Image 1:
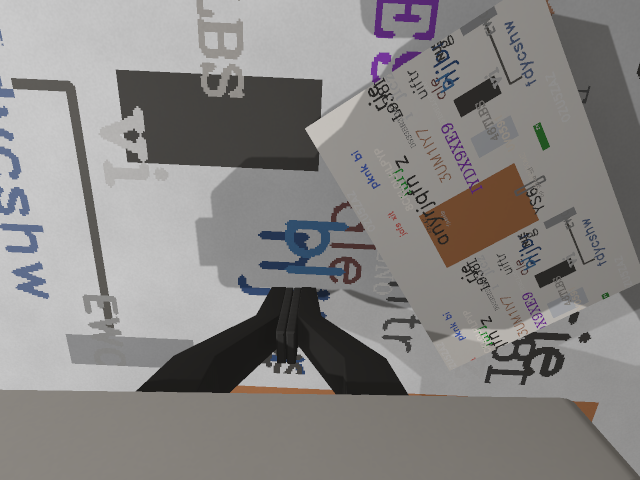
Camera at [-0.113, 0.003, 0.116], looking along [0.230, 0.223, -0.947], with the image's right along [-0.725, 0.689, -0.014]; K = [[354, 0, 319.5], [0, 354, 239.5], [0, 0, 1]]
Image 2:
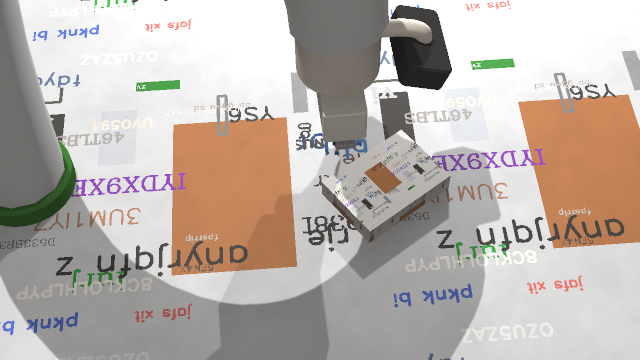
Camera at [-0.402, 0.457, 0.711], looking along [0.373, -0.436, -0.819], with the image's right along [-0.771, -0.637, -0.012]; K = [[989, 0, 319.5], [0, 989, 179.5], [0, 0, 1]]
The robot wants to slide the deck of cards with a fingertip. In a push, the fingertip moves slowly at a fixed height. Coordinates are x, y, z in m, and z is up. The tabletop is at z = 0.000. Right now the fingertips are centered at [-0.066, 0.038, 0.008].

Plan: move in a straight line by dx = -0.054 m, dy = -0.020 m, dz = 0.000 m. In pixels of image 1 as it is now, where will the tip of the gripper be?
[375, 145]

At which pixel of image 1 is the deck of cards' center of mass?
[473, 202]

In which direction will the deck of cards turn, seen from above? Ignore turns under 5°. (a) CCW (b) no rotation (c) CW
c
